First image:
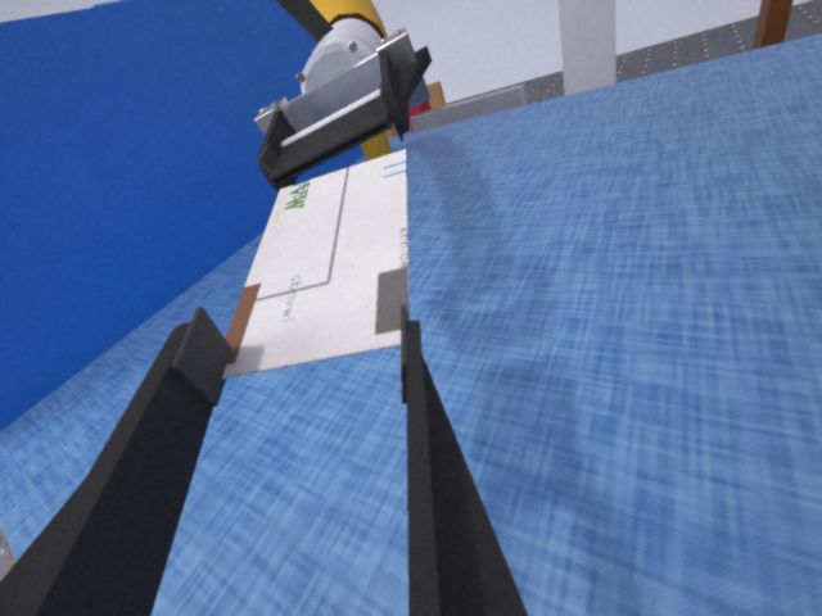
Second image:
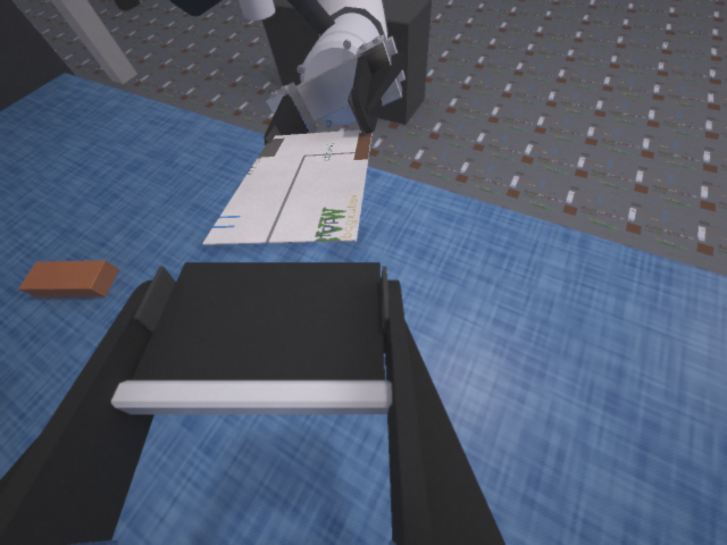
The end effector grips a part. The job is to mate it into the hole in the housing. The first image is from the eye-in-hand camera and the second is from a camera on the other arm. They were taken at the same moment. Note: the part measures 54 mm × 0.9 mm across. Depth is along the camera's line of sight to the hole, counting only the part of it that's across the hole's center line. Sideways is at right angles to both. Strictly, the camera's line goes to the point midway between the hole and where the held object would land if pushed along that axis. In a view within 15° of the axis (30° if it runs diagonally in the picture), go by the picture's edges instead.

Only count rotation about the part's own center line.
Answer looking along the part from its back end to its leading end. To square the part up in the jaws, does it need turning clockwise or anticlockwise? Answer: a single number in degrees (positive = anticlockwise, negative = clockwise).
-18.2
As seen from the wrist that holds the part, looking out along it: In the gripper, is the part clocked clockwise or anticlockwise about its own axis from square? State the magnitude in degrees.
Anticlockwise, 18.2 deg
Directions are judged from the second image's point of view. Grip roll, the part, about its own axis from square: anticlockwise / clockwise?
Clockwise
